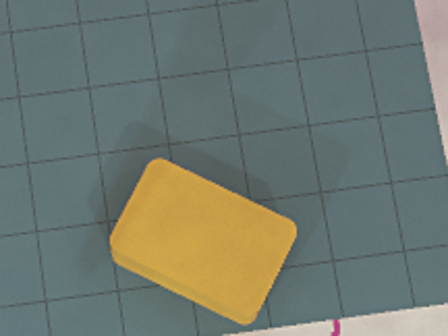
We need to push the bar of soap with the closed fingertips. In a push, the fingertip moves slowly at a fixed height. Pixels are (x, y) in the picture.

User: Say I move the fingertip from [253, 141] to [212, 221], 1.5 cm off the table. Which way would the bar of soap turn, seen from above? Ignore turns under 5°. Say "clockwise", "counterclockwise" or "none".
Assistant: none

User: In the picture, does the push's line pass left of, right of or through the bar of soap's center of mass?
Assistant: Through it

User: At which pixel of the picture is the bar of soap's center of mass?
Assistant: [202, 242]
